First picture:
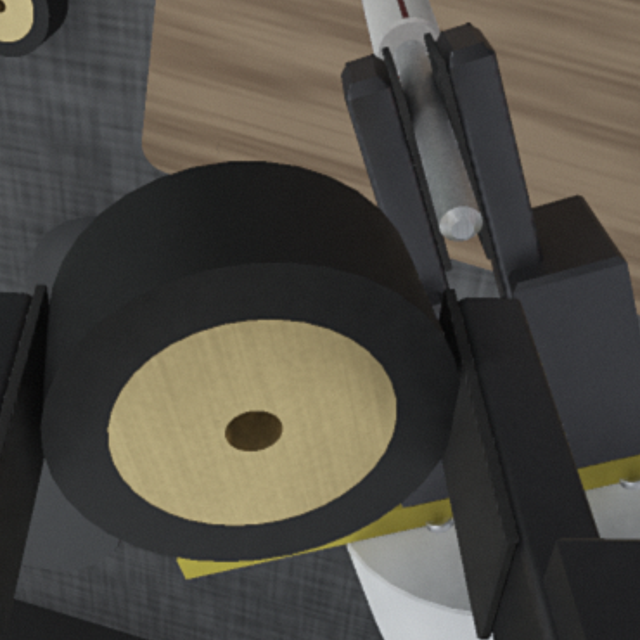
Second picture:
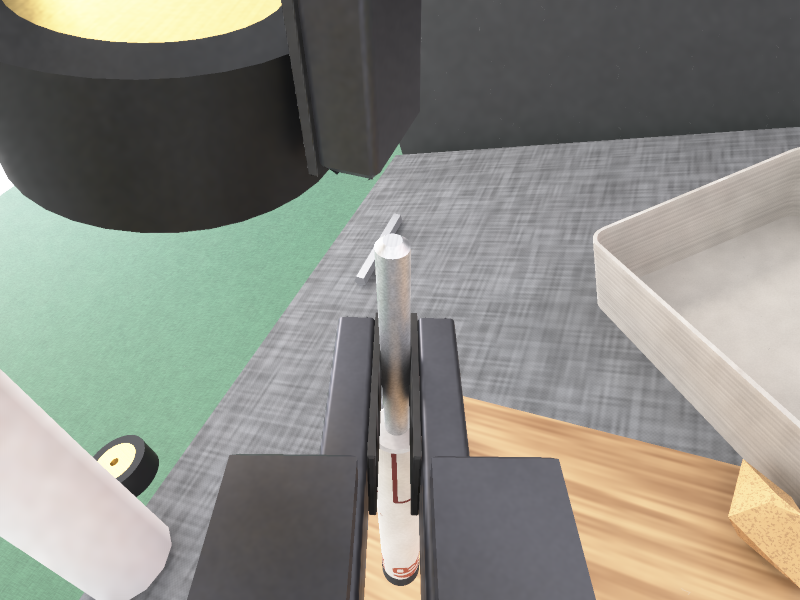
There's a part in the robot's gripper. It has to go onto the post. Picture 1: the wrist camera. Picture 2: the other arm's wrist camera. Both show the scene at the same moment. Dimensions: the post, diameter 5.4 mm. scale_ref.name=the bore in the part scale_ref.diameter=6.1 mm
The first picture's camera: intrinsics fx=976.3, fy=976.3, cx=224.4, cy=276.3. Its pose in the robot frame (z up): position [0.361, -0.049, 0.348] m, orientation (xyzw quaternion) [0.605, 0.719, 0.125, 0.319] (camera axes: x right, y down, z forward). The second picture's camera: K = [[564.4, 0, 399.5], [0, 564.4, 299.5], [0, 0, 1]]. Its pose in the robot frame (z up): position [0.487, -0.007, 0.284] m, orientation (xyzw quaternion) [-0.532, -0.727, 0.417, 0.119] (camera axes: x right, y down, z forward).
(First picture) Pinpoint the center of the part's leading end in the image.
(234, 315)
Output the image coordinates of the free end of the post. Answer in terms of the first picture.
(462, 229)
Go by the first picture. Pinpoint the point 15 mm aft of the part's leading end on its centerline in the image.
(249, 405)
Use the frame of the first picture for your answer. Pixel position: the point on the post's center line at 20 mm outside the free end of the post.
(493, 332)
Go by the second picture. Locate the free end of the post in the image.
(392, 240)
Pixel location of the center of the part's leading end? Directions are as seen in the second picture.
(183, 127)
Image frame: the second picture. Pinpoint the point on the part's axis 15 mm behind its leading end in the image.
(159, 14)
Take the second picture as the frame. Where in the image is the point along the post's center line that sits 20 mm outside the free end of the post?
(389, 113)
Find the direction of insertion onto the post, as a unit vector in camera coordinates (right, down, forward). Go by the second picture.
[0.01, 0.68, 0.74]
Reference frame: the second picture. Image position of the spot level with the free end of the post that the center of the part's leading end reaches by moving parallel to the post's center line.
(210, 210)
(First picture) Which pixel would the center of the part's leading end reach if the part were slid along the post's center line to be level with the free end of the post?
(235, 245)
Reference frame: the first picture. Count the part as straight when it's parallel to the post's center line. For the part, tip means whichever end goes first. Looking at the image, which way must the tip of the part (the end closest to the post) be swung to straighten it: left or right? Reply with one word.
right
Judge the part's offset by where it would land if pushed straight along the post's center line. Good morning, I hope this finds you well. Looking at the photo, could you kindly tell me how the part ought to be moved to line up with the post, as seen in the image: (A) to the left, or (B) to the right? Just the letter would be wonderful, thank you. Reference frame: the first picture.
B
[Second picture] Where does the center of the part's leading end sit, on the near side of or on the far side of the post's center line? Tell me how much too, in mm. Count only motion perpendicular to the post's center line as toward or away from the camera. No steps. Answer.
Far side, 13.6 mm
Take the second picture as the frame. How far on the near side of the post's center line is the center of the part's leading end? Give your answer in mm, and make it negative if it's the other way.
-13.6
